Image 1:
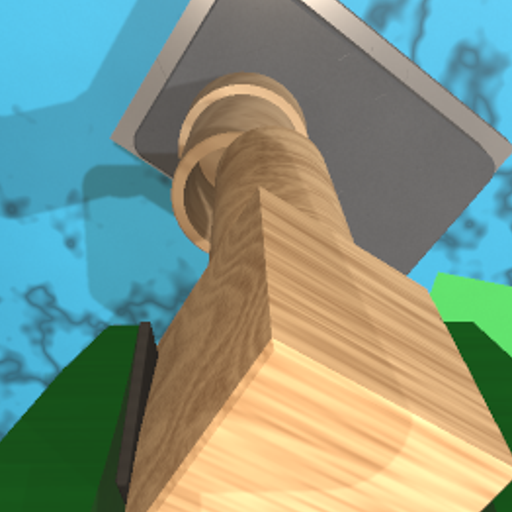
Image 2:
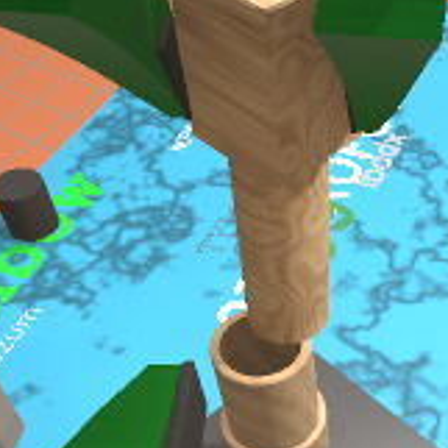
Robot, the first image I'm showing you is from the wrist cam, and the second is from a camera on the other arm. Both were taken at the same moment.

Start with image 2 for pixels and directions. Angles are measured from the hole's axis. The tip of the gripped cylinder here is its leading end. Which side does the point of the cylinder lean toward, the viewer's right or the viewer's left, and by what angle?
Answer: The viewer's left, 3°
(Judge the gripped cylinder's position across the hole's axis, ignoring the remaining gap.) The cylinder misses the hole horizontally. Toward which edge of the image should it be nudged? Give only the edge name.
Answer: left
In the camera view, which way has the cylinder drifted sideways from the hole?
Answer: To the right
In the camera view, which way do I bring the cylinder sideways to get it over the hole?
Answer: To the left
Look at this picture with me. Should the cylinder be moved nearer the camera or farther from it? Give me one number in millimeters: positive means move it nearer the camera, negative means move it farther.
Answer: +3.1 mm
